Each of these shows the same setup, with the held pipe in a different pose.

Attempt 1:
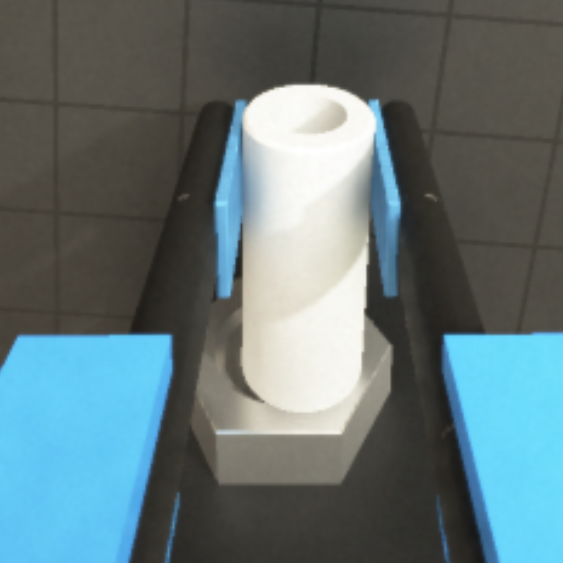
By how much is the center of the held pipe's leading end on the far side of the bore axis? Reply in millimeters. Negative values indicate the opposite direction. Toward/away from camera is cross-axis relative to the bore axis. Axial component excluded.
-5

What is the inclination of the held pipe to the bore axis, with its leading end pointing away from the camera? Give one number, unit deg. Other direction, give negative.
0
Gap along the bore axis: 0 mm

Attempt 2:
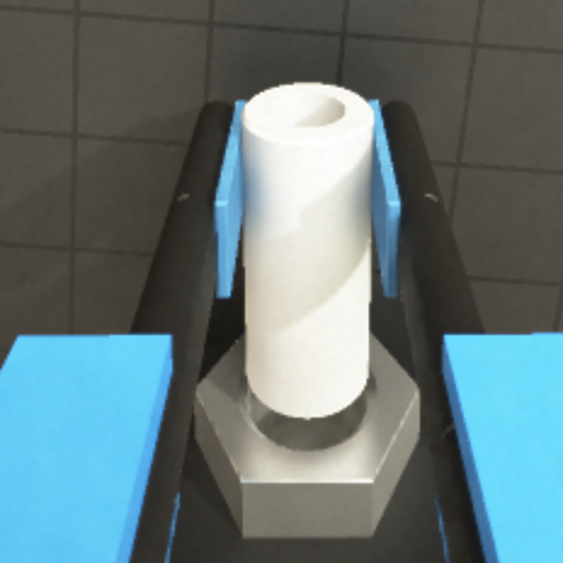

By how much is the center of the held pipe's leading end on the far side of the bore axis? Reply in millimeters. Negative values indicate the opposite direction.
0

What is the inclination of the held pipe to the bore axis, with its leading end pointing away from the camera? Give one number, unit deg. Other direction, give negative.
0
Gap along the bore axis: 6 mm

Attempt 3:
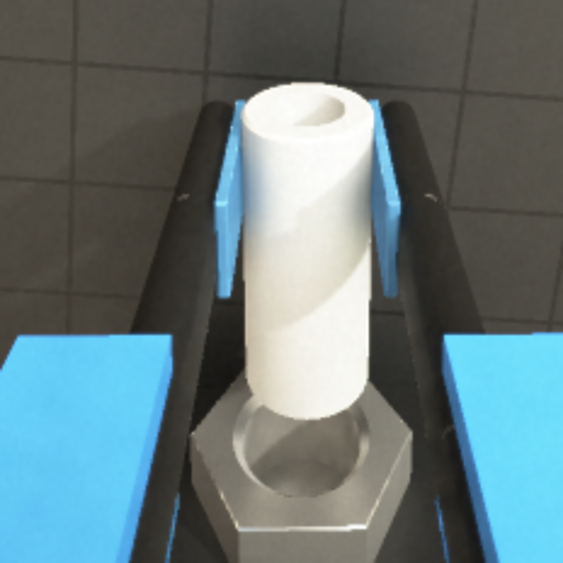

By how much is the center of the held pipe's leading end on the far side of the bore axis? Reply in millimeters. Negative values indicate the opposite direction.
-2

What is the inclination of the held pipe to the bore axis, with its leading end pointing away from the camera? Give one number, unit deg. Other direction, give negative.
0
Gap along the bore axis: 19 mm

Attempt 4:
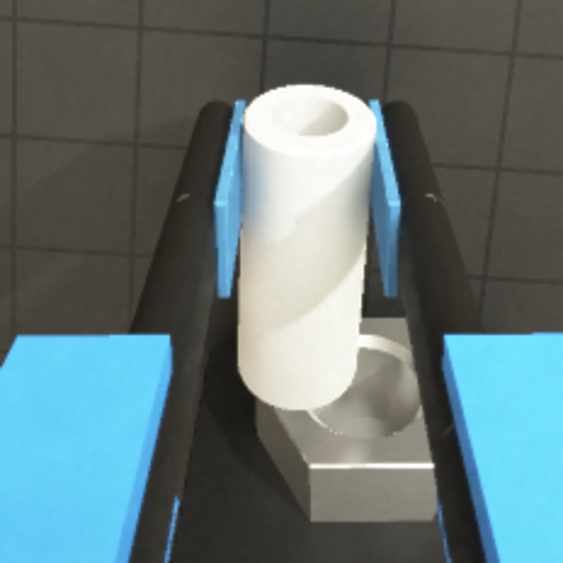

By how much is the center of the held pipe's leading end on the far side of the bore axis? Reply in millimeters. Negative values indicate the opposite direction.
-5

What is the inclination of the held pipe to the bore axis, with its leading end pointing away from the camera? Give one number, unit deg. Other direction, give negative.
6
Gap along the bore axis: 11 mm

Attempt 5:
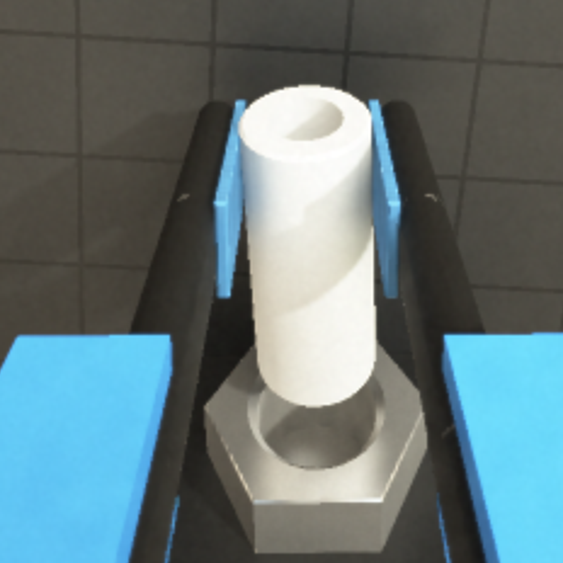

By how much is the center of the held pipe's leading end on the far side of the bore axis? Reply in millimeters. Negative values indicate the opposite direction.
4

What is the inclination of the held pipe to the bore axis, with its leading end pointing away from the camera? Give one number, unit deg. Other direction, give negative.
3
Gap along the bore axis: 10 mm

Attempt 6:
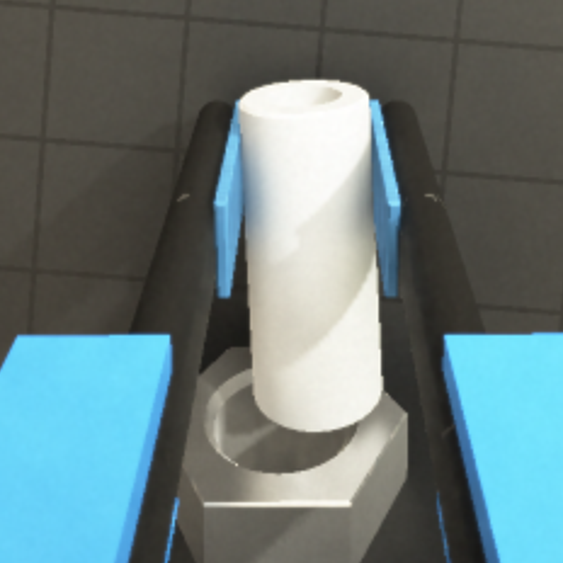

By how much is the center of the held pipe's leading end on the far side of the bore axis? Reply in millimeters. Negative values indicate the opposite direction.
6

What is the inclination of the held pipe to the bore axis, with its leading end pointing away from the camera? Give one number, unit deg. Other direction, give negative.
0
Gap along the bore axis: 2 mm

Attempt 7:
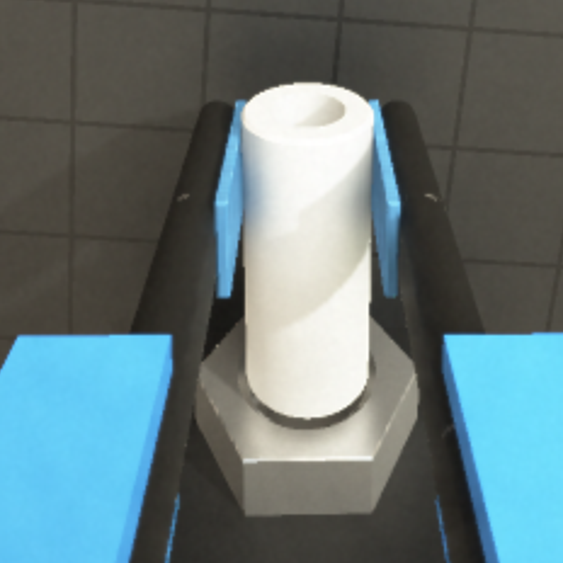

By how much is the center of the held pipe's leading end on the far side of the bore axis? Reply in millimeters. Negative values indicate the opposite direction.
-2

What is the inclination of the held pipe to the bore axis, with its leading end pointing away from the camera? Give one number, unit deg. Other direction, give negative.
0
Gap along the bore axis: 3 mm

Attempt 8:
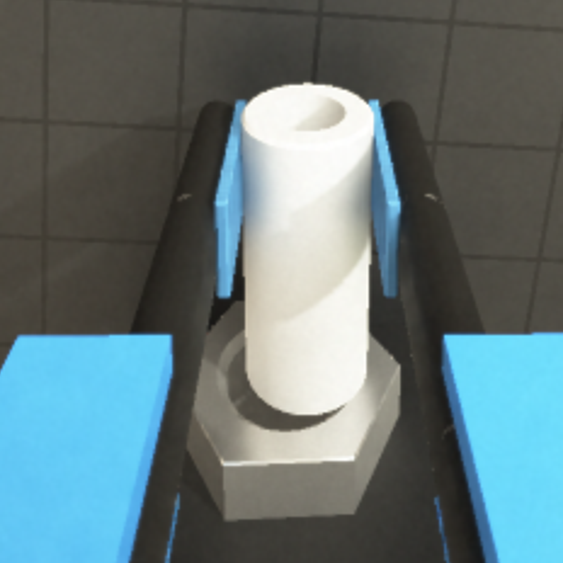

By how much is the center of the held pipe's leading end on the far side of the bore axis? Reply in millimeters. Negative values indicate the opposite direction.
1

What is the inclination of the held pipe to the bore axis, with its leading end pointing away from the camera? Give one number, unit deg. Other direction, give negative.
1
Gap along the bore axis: 0 mm
